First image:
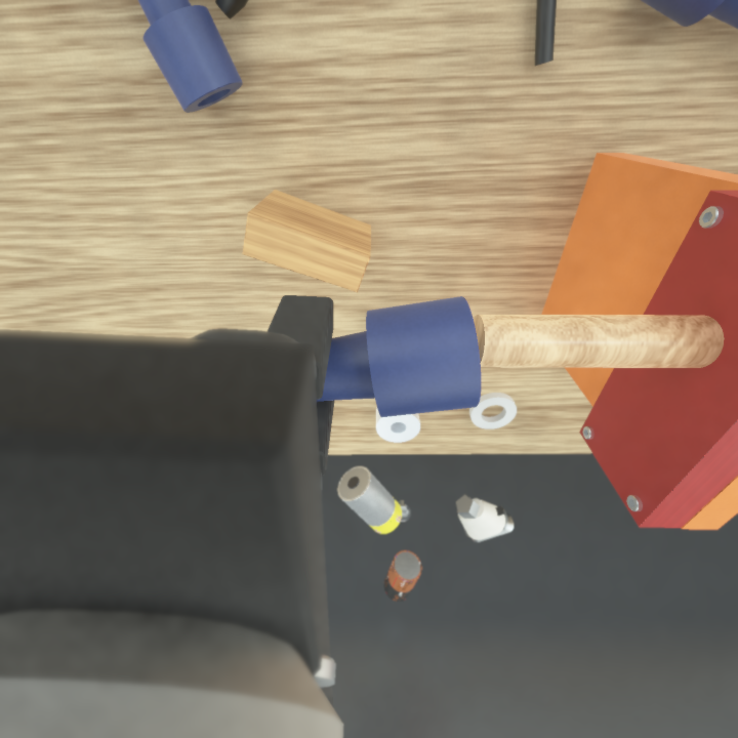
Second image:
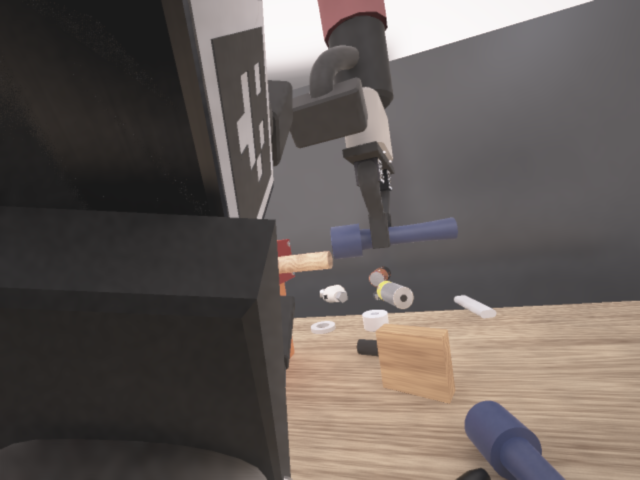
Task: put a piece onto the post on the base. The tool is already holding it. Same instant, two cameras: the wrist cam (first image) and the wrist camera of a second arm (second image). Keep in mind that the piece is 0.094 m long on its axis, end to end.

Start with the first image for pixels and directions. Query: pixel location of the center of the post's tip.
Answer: (476, 340)
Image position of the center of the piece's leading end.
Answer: (468, 351)
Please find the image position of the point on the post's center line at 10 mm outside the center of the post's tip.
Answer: (440, 340)
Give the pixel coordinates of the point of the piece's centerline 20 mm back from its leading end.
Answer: (386, 362)
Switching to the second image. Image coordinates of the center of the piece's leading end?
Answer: (333, 243)
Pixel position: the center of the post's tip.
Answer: (330, 259)
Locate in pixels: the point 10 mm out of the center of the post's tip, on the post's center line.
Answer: (341, 258)
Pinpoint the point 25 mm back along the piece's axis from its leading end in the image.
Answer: (363, 239)
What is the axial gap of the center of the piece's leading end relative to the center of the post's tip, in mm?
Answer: 6.2
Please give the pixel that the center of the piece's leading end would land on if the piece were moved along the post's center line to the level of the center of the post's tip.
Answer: (325, 244)
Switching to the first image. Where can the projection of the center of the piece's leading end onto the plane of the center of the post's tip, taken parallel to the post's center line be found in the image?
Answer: (494, 352)
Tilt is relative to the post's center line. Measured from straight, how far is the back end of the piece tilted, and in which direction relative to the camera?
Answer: 6°, away from the camera
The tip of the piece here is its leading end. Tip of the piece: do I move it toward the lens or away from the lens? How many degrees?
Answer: Away from the lens, 6°
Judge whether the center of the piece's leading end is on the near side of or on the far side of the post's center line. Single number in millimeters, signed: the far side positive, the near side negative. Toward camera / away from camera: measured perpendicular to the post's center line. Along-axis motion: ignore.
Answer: -14.6
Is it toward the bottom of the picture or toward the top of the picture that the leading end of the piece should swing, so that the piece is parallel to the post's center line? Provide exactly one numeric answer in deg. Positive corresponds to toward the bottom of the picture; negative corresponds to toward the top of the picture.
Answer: +8
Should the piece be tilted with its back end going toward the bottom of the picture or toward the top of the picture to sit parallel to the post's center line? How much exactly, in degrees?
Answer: 8° up
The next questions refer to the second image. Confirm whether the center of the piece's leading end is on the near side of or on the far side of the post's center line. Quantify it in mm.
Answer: 6.9 mm to the near side
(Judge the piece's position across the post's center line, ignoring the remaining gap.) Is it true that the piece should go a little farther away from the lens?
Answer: Yes
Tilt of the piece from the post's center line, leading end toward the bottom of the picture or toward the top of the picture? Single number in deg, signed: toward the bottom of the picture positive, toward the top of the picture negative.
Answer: 0
